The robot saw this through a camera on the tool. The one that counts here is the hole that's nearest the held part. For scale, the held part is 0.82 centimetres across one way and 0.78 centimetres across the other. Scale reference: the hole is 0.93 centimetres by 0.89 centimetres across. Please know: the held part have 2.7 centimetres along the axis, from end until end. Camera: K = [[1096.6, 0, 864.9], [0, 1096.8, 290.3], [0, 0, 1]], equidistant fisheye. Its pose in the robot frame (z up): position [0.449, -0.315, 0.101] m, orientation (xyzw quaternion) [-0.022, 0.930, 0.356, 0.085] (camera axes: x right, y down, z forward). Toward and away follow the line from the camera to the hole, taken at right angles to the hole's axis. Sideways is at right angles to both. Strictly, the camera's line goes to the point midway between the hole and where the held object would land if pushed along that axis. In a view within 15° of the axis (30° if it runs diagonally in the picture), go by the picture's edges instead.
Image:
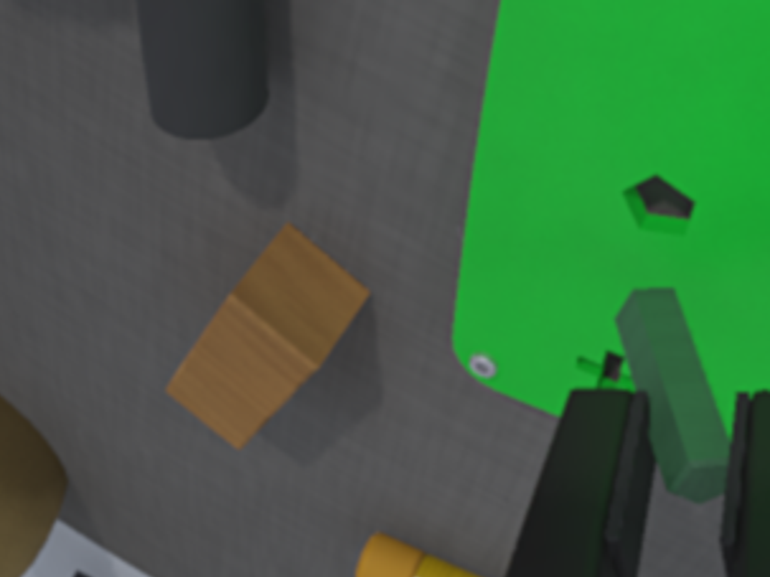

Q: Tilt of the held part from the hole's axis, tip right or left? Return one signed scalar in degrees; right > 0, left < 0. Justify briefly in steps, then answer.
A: Tip at (647, 306)
20 mm back along its center line: (690, 433)
If it were straight, that would be at (590, 431)
The difference has a component of 90.9 px right
At about 9.29 px/mm, that's 90.9 / 9.29 = 9.8 mm
Its rear end leans asin(9.8 / 20) = 29° that way, so its tip points left
Answer: -29

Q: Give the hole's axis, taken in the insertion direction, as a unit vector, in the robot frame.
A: [0.00, 0.00, -1.00]

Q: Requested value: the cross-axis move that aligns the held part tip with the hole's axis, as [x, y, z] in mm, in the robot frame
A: [-0.6, -9.7, 0.0]

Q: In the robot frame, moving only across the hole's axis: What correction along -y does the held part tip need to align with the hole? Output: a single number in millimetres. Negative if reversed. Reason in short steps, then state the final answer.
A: Move right ≈ -4.0 mm, along [-0.88, 0.47, 0.00]
Move farther from the camera ≈ -8.8 mm, along [0.47, 0.88, 0.00]
y: -4.0 × 0.47 + -8.8 × 0.88 = -9.6 mm
Answer: 9.6

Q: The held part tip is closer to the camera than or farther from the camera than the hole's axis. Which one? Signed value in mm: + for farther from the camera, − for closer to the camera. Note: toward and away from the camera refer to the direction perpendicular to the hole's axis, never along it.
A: 8.8

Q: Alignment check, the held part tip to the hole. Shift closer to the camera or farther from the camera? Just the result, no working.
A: closer

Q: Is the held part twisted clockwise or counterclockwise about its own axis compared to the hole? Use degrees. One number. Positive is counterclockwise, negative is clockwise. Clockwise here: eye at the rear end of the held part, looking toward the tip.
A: 21

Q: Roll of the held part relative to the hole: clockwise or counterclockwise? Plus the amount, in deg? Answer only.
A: 21° counterclockwise

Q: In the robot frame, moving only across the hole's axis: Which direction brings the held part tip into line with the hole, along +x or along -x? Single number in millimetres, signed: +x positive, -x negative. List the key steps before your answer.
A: Move right ≈ -4.0 mm, along [-0.88, 0.47, 0.00]
Move farther from the camera ≈ -8.8 mm, along [0.47, 0.88, 0.00]
x: -4.0 × -0.88 + -8.8 × 0.47 = -0.6 mm
Answer: -0.6

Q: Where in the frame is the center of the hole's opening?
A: (659, 207)

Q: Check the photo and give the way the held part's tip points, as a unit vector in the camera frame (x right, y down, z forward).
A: [-0.36, -0.67, 0.65]

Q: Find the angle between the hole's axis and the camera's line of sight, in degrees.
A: 43

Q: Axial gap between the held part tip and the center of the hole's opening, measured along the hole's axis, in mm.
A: 7.0 mm

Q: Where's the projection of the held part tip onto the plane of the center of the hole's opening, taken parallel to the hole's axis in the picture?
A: (665, 268)
